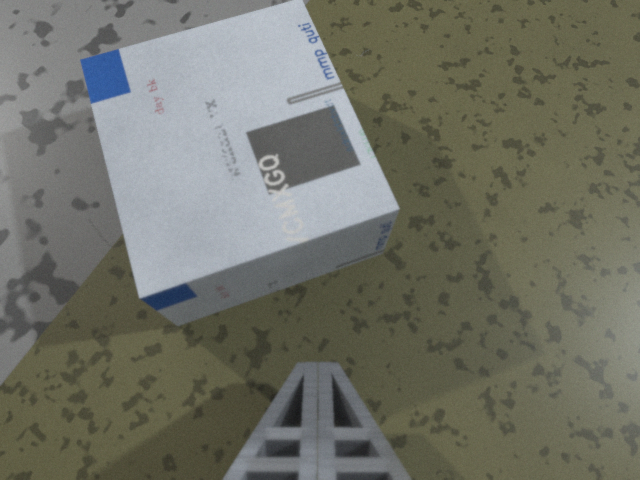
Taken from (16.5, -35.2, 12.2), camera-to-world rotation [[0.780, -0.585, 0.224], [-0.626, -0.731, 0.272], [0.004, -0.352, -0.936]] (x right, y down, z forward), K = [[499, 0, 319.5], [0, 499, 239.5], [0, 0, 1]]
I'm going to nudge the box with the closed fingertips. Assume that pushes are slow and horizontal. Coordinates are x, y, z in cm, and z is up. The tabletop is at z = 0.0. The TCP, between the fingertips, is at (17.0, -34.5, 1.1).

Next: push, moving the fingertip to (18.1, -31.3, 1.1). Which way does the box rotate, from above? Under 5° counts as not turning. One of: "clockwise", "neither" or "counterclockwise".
neither

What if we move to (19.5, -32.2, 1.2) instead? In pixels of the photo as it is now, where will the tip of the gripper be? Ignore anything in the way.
(337, 238)
